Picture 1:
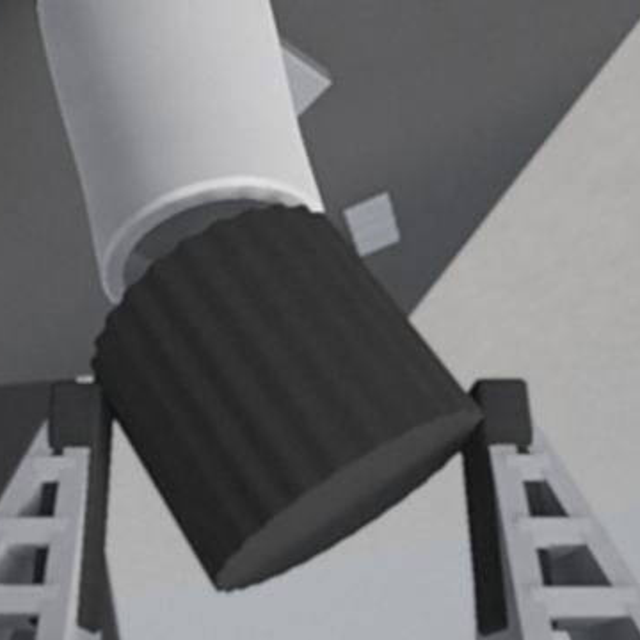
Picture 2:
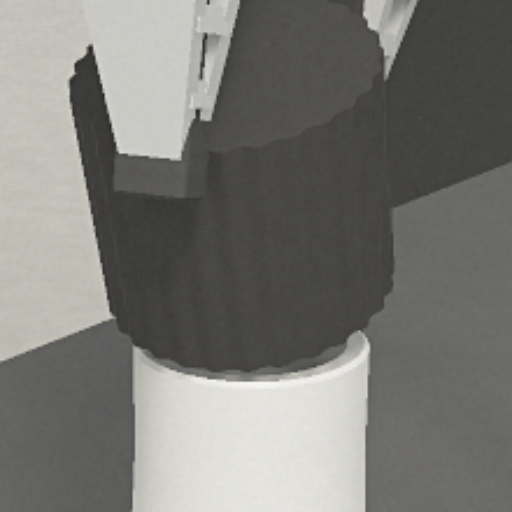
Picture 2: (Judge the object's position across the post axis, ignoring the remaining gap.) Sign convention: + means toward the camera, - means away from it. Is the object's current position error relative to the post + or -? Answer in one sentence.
The error is -.
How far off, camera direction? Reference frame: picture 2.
1.5 mm too far from the camera.
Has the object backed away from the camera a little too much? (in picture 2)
Yes
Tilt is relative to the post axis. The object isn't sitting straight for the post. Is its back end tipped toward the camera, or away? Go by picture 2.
Toward
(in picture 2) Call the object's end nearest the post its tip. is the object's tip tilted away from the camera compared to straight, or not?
yes
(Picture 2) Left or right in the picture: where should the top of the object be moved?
Right
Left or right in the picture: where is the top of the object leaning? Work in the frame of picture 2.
Left
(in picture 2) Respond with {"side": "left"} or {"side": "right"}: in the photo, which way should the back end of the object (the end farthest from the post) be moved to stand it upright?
{"side": "right"}
